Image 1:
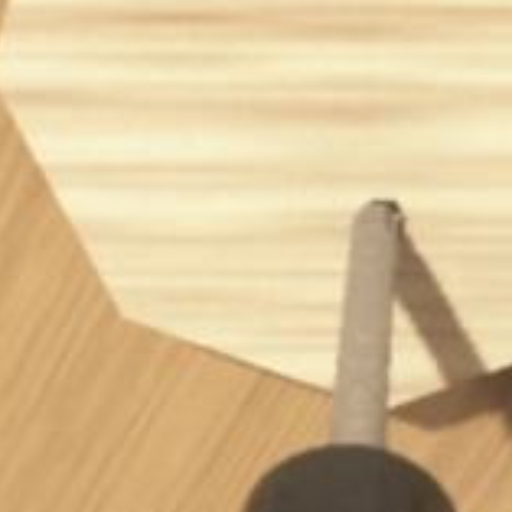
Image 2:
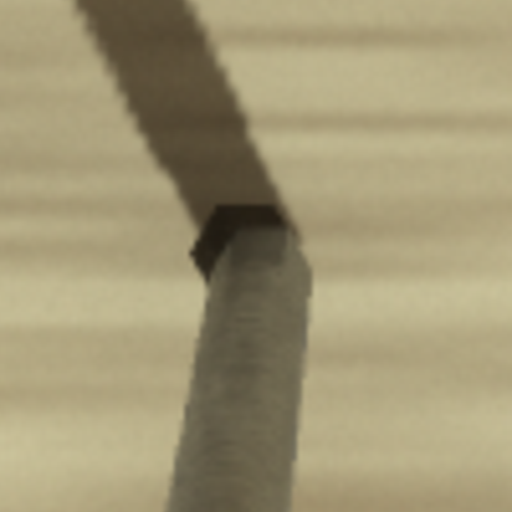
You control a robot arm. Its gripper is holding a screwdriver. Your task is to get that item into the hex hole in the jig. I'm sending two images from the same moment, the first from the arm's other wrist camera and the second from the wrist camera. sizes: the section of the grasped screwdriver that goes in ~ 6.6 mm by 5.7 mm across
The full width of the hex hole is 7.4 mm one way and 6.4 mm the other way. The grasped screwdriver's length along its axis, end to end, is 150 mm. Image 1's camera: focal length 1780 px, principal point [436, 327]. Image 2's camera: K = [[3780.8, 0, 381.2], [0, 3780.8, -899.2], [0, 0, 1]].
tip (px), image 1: [374, 220]
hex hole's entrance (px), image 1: [383, 220]
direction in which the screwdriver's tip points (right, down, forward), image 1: [0.00, -0.45, 0.89]
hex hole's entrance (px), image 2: [245, 253]
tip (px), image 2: [262, 270]
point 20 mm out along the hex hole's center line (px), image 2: [230, 346]
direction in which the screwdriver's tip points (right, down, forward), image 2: [0.01, 0.02, 1.00]
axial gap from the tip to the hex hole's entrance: 1.6 mm
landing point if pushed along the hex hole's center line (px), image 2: [263, 263]
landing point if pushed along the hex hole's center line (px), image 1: [375, 216]
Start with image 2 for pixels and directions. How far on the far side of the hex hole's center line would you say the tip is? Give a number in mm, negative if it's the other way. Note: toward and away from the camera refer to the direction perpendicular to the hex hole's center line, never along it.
0.4
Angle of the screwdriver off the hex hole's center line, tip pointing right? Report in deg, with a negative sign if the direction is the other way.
0
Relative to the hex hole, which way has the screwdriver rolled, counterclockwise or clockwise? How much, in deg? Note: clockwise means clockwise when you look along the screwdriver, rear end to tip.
0 degrees
